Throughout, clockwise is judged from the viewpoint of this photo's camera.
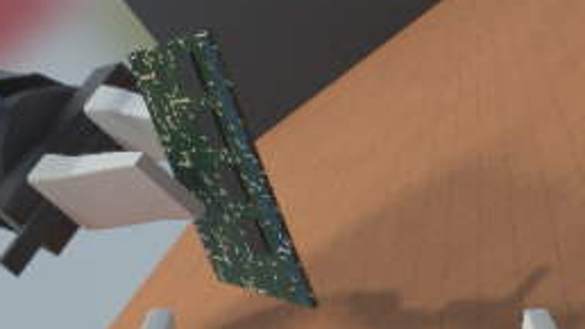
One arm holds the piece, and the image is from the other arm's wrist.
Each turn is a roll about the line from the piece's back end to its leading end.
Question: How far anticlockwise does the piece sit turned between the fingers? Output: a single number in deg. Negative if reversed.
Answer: -27
